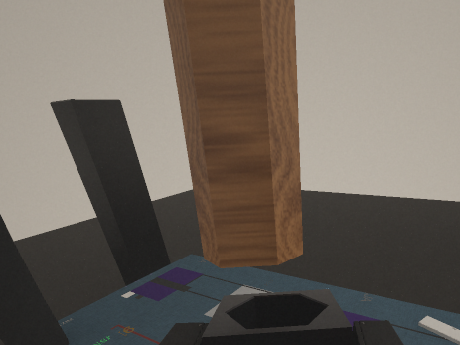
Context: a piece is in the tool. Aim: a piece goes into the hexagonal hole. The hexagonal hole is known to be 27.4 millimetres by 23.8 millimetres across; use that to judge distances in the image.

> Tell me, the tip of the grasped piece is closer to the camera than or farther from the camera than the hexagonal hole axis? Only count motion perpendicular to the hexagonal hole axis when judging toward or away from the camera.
Farther
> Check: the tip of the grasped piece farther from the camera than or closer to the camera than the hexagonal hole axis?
Farther
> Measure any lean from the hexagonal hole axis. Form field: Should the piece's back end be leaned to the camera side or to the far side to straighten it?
The back end should be leaned 2° to the far side.
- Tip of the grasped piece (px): (253, 256)
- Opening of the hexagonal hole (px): (277, 308)
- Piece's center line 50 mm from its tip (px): (230, 12)
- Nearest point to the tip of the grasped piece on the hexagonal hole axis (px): (273, 257)
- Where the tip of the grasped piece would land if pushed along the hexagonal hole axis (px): (258, 306)
